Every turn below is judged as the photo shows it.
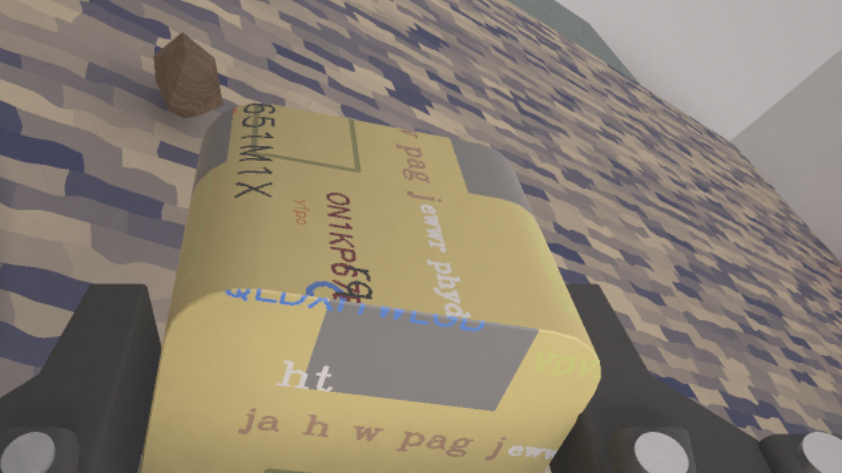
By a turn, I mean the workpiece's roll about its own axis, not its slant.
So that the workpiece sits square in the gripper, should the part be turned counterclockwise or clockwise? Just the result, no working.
Counterclockwise
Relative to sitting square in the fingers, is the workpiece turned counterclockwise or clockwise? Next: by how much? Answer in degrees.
Clockwise, 14.5 deg
